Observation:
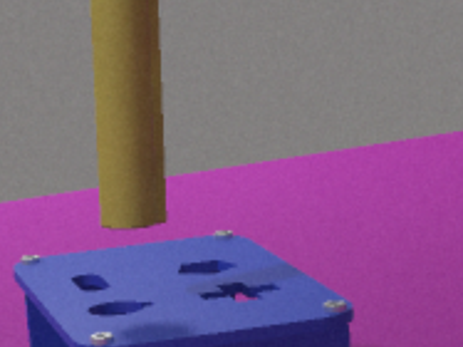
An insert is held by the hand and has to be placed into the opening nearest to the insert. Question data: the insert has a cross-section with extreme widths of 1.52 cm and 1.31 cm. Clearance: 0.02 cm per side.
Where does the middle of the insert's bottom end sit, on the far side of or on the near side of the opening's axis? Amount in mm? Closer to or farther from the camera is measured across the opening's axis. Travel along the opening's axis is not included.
Unclear from this view: somewhere between 3.0 mm to the near side and 8.0 mm to the far side. I'd look again from closer, or from another side.
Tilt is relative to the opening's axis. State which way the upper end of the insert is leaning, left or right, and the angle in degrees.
Right, 2.4 degrees
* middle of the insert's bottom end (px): (128, 225)
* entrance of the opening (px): (116, 308)
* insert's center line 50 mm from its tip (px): (119, 5)
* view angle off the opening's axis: 76.3°
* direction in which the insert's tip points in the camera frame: [0.04, 0.98, 0.21]
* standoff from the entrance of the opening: 19.1 mm
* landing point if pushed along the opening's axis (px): (135, 305)
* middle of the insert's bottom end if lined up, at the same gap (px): (109, 228)
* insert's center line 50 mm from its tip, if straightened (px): (110, 6)
